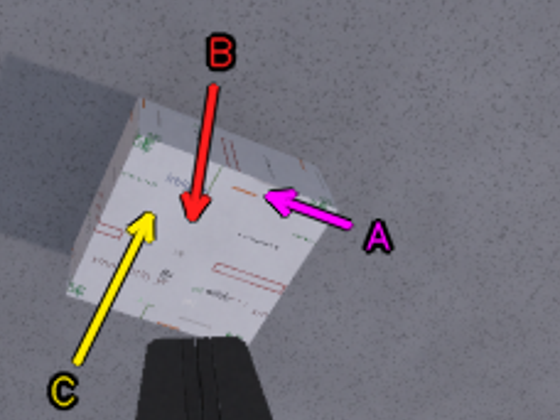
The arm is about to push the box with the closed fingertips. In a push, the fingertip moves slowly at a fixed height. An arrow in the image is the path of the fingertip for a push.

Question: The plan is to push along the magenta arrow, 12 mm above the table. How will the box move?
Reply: It slides, and turns counterclockwise by about 15° (seen from above).
